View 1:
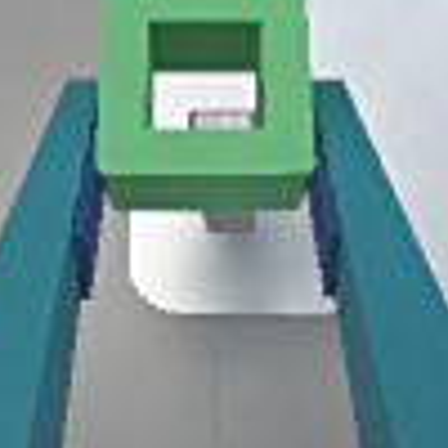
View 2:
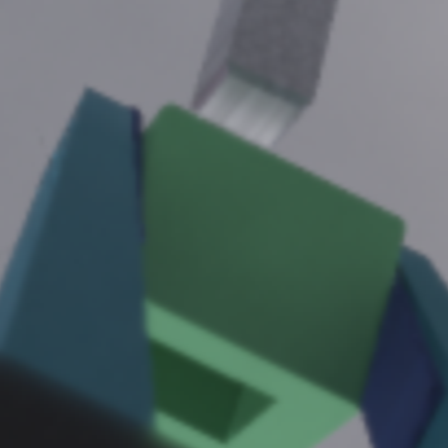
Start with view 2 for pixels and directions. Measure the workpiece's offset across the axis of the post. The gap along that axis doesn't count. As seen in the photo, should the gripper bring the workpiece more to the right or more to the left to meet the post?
It should bring it more to the left.
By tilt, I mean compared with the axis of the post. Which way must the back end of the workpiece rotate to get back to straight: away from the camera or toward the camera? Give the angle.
Toward the camera, 5°
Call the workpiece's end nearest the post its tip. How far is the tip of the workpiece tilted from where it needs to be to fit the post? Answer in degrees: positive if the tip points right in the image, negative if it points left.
+4°
